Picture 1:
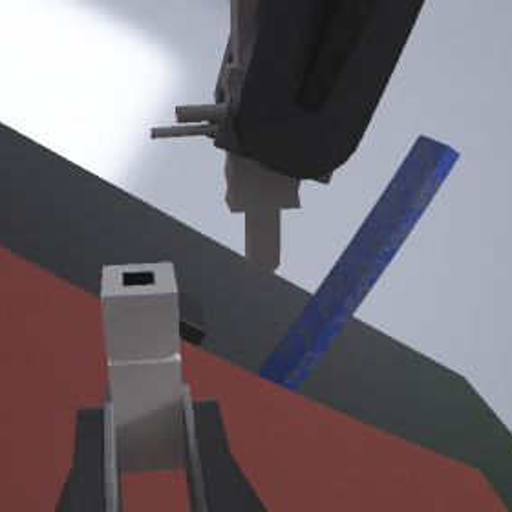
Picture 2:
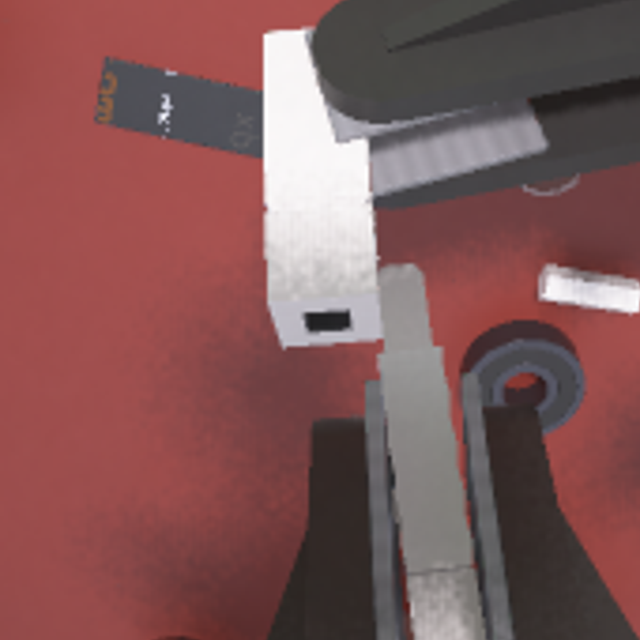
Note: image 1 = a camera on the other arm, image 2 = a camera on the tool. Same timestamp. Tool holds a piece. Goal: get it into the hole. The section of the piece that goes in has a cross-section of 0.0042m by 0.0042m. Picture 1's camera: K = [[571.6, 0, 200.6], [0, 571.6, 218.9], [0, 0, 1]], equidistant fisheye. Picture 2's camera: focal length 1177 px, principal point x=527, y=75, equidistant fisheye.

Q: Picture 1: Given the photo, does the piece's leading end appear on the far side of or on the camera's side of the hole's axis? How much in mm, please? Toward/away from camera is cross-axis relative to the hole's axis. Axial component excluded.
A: Camera's side, 6 mm

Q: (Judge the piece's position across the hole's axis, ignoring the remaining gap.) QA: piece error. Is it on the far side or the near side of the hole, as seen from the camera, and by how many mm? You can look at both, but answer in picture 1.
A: Near side, 6 mm

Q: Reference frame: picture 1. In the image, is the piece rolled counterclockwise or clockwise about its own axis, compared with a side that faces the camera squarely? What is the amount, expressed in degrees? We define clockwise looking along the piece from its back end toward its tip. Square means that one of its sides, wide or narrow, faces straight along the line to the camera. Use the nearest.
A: Unclear from this view: somewhere between 10 degrees clockwise and 19 degrees counterclockwise. A closer look or another angle would help.

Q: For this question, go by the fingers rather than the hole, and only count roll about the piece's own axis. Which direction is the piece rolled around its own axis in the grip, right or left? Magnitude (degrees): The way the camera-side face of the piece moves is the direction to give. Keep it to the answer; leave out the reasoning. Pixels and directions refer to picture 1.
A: Left, 1 degree

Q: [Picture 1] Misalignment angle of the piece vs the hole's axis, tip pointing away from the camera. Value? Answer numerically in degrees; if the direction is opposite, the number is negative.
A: 2
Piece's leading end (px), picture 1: x=262, y=268
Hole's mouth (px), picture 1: x=138, y=278
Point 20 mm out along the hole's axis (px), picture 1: x=131, y=151
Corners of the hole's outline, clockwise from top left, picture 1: x=123, y=273, x=152, y=271, x=153, y=283, x=123, y=285
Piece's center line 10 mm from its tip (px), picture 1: x=262, y=201
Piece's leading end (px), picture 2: x=398, y=272
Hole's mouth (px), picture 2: x=328, y=321
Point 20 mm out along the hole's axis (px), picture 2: x=341, y=502
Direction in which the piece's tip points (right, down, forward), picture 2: [-0.16, -0.81, 0.56]
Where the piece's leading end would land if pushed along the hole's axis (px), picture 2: x=394, y=233
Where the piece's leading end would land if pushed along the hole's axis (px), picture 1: x=261, y=293

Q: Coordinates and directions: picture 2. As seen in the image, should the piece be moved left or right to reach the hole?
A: Left
